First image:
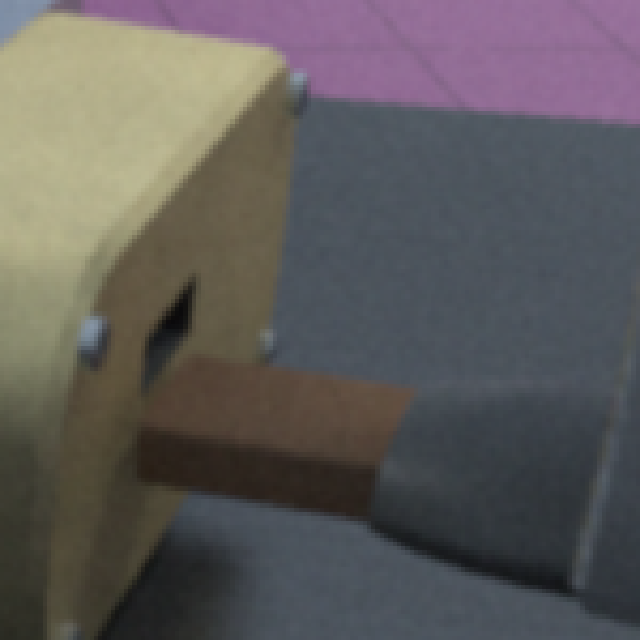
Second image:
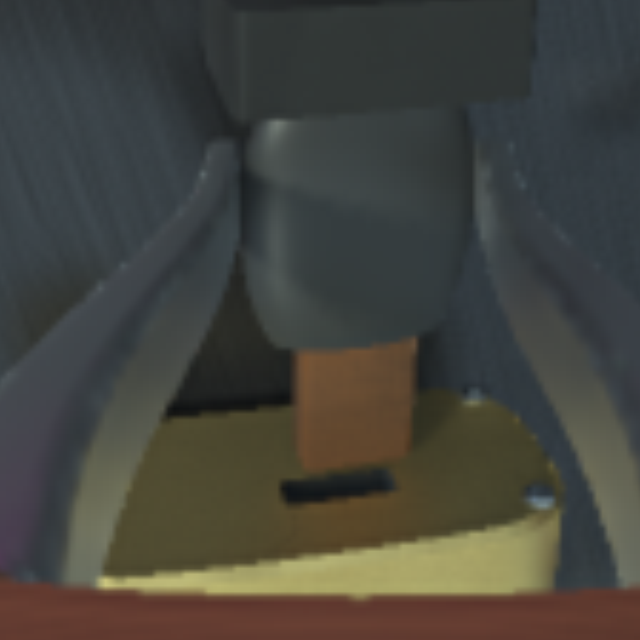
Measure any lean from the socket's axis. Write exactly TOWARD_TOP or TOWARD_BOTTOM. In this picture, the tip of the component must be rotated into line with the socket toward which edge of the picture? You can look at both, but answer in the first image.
TOWARD_TOP
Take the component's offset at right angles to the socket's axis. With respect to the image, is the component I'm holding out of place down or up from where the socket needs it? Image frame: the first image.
down
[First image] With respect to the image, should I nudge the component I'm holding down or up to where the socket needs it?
up
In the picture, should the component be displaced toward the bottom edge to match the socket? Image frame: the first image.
No
